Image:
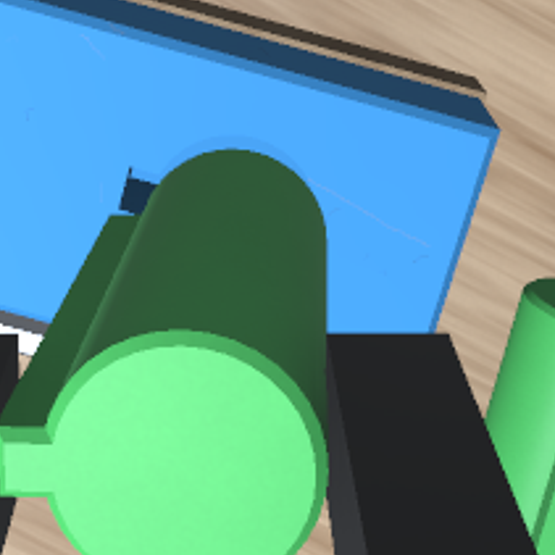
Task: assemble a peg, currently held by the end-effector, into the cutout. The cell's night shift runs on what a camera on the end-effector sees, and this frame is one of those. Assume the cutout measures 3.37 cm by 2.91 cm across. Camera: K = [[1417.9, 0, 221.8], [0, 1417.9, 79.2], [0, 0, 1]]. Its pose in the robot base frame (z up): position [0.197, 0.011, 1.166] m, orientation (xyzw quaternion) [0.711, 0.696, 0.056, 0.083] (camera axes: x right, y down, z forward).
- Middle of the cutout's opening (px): (232, 218)
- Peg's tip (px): (233, 237)
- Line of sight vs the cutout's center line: 17°
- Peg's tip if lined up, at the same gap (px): (228, 259)
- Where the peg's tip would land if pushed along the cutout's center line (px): (237, 197)
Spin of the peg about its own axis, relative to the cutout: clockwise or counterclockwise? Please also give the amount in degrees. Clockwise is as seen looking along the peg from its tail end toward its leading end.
Counterclockwise, 15°
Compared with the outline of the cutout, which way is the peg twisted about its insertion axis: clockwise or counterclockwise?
It's twisted counterclockwise.
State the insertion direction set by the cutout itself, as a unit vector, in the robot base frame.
[0.00, 0.00, -1.00]
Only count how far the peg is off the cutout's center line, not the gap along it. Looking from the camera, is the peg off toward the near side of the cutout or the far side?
Near side
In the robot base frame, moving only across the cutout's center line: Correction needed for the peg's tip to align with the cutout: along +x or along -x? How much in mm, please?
+x, 3.5 mm
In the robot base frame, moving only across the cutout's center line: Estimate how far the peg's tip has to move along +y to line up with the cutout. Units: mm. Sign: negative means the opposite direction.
-0.9
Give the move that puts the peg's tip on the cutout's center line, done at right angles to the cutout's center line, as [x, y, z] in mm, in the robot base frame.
[3.5, -0.9, 0.0]
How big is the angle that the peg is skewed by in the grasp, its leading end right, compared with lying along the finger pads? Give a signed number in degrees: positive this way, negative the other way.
+4
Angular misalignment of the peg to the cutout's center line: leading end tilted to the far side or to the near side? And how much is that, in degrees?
Far side, 1°
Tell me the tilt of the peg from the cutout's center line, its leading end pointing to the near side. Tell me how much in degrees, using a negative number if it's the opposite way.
-1
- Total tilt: 2°
